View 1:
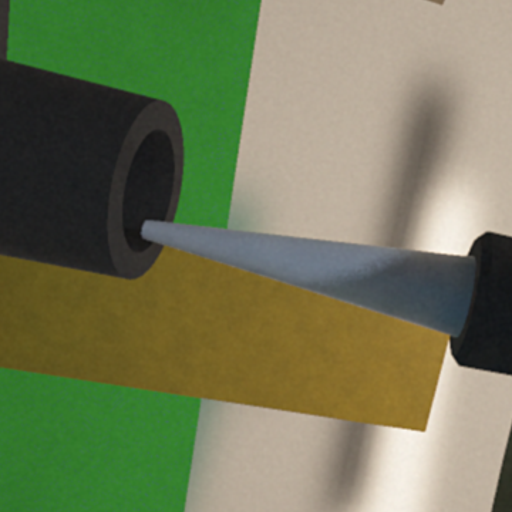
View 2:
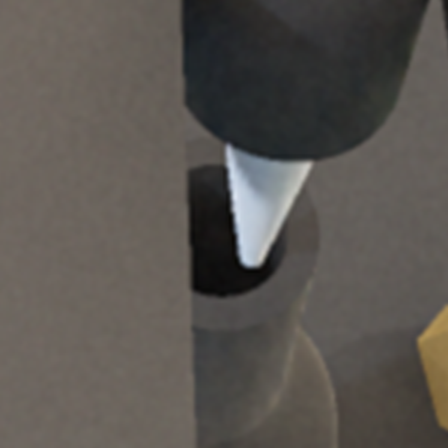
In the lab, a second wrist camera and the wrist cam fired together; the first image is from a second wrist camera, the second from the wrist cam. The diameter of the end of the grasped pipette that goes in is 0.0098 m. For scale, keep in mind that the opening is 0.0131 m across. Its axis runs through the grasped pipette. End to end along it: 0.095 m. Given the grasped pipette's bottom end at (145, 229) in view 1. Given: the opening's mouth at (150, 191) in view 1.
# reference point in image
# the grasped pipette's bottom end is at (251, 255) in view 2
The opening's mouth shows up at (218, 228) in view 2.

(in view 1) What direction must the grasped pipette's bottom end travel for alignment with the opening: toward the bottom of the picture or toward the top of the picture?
up
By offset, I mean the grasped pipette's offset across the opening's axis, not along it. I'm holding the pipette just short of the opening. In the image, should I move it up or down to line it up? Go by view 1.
up
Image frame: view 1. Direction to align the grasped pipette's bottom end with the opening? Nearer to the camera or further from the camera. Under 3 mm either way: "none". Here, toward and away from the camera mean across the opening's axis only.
none
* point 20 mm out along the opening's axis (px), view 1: (345, 235)
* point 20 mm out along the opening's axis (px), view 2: (229, 127)
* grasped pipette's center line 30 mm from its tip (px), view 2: (278, 94)
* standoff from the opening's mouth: 0 mm
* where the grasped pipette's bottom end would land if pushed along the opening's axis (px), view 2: (251, 256)
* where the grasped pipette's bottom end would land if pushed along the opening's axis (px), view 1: (144, 228)
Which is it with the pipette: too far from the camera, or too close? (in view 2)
Too close to the camera, 2 mm.
